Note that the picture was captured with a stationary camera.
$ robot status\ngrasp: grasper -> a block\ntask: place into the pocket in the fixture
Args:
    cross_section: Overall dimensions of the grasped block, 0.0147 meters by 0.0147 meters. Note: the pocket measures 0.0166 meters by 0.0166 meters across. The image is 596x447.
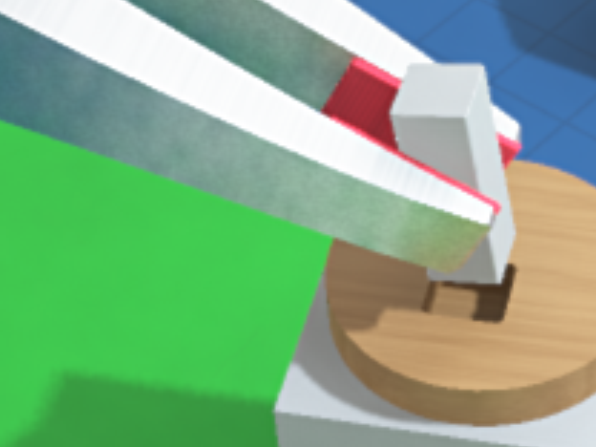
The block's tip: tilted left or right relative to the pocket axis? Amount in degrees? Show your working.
Tip at (472,256)
30 mm back along its center line: (448,142)
If it were straight, that would be at (468,143)
The difference has a component of 20.3 px left
At about 5.35 px/mm, that's 20.3 / 5.35 = 3.8 mm
Its top leans asin(3.8 / 30) = 7° that way, so its tip points right
Final answer: right, 7°
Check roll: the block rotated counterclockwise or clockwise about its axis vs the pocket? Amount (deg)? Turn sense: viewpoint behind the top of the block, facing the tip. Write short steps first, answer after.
Across its tip, its midline runs from (436,254) to (508,258)
Matched to the pocket, that would run from (436,254) to (508,257)
So it's rolled about 2° clockwise
Final answer: clockwise, 2°
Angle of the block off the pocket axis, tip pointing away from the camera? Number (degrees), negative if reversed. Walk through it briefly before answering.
If it were straight, the block would be seen about 44° from end-on
It's seen about 46° from end-on
Its top leans 46 - 44 = 2° away from the camera, so its tip points toward the camera
Final answer: -2
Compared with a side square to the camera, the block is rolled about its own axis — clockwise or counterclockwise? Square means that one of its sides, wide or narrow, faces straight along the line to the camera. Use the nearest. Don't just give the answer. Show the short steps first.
Across its tip, its midline runs from (436,254) to (508,258)
Square to the camera, that would run from (435,263) to (508,248)
So it's rolled about 22° clockwise
Final answer: clockwise
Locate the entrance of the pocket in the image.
(469,288)
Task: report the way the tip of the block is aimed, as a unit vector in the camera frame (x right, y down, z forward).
[0.15, 0.71, 0.69]
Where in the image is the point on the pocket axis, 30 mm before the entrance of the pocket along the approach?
(466,179)
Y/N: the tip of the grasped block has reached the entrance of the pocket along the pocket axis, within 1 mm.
no
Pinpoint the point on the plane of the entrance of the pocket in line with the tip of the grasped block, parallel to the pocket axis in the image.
(473,286)
